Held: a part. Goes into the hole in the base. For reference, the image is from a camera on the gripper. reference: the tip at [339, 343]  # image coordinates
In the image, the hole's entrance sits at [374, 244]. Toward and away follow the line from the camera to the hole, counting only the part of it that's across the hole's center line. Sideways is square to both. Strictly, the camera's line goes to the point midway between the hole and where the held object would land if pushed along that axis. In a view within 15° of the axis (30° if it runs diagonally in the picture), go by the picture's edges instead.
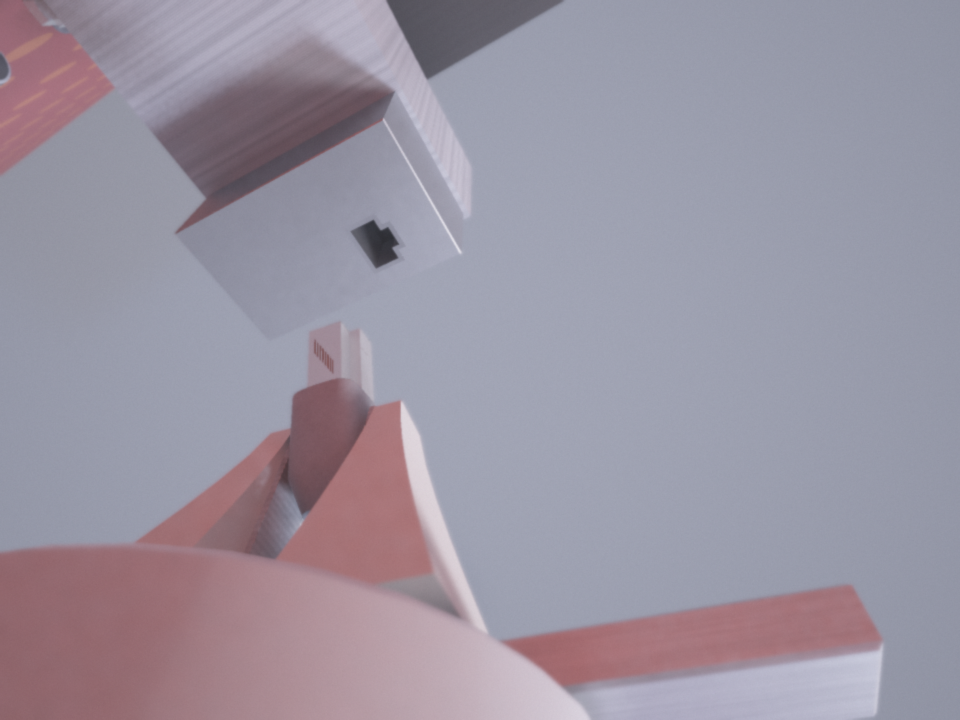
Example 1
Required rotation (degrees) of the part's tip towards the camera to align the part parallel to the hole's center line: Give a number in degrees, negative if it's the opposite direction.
-10
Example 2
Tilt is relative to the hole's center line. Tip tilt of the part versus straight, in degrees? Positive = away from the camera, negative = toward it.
-10°
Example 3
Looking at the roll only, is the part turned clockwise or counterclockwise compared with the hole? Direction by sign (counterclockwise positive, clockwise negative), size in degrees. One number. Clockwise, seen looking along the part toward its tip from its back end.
-8
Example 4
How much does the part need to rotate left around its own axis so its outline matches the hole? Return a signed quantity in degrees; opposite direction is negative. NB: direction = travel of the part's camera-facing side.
8
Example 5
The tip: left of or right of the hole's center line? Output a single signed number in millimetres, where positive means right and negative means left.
-1.1
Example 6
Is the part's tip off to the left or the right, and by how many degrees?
The left, 13°
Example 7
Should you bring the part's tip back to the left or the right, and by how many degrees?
The right, 13°
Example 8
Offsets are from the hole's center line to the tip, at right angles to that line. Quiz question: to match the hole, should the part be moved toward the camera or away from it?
Away from it
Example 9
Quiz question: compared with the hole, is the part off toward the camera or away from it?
Toward it
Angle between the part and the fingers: 20°
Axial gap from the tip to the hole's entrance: 45.9 mm
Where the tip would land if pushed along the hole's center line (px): [372, 238]
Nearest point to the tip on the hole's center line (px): [343, 350]
